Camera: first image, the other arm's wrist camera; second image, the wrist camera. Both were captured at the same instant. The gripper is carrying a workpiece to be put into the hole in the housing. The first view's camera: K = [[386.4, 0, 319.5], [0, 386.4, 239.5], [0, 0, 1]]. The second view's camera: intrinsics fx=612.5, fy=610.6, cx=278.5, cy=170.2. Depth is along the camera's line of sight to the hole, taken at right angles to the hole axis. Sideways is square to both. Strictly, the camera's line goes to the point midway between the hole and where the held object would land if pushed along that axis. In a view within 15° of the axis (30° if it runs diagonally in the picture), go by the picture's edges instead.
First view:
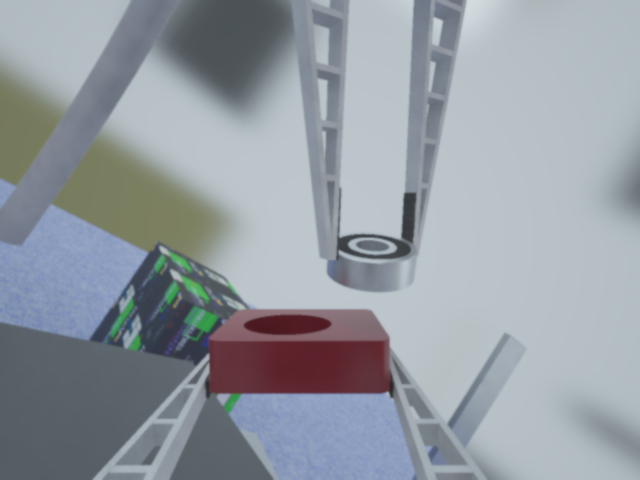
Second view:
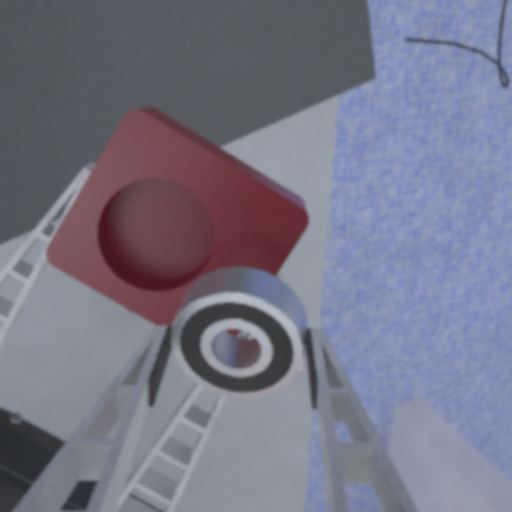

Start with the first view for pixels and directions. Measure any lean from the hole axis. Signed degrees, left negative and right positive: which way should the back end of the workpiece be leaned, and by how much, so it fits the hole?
-2.6°

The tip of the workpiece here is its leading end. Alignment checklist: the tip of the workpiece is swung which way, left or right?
left

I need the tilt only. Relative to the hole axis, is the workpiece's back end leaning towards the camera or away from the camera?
Towards

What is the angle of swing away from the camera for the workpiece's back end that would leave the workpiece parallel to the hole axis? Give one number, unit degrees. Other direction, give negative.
17.9

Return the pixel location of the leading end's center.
[369, 272]

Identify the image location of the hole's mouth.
[288, 323]

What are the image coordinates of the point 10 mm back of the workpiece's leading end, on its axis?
[372, 249]

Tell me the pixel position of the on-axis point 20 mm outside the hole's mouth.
[287, 273]

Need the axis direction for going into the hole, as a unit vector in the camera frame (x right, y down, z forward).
[0.00, 1.00, 0.02]

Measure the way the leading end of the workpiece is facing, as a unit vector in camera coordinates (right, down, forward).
[-0.04, 0.95, 0.32]

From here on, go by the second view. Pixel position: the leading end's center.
[243, 320]

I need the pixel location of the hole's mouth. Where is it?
[155, 235]

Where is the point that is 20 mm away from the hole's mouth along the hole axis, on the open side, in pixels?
[142, 254]

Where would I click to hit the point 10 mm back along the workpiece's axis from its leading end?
[237, 345]

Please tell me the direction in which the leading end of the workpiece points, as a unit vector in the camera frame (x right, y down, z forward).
[0.12, -0.42, 0.90]

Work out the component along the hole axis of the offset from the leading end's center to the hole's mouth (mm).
20.6

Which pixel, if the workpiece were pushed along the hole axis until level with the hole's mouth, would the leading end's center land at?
[246, 293]

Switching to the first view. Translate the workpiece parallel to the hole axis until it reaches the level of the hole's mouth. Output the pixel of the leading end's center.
[369, 324]
